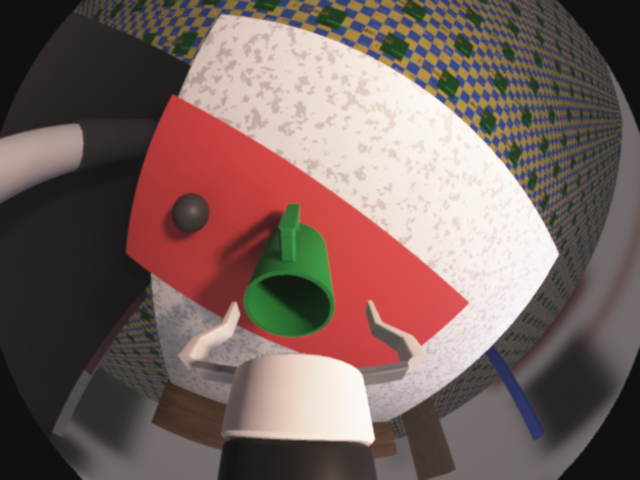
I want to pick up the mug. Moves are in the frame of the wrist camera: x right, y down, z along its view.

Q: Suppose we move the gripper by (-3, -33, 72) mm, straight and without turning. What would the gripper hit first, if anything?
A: The mug

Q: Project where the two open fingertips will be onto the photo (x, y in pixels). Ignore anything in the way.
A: (257, 260) and (350, 258)

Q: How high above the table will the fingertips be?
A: 26 mm

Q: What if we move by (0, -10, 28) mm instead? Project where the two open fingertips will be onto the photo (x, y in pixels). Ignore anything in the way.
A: (248, 289) and (359, 287)

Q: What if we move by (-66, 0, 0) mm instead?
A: (176, 300) and (283, 307)

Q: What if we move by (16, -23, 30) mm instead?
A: (265, 275) and (376, 272)

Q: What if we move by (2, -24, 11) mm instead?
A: (243, 277) and (366, 276)

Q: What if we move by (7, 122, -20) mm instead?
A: (257, 428) and (366, 426)

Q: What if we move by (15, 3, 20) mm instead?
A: (261, 305) and (376, 302)

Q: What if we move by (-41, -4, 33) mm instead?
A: (213, 291) and (314, 293)

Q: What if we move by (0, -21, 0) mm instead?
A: (236, 283) and (366, 281)
